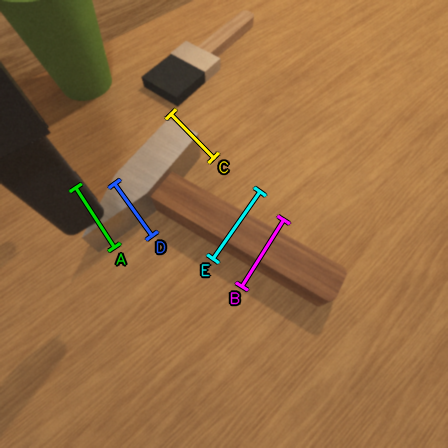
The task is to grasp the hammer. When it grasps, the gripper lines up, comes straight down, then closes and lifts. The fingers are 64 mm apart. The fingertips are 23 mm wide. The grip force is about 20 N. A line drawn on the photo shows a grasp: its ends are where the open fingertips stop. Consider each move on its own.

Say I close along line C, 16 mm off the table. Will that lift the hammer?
No.

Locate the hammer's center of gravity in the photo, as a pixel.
(158, 181)

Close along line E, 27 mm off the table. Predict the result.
The fingers miss it, and close on air.
